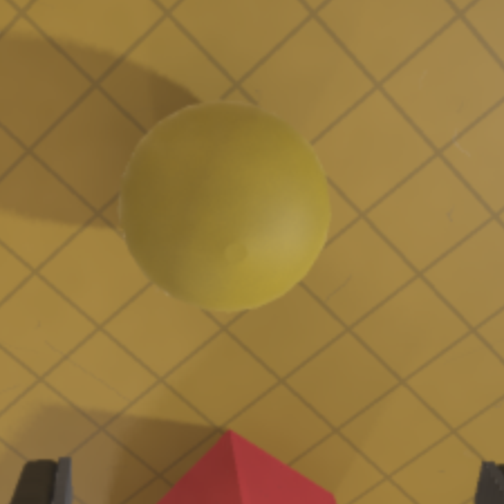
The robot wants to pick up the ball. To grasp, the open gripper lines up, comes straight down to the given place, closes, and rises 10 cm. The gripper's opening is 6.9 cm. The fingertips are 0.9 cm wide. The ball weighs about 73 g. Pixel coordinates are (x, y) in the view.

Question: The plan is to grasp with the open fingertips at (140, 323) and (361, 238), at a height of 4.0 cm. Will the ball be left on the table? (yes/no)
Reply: yes
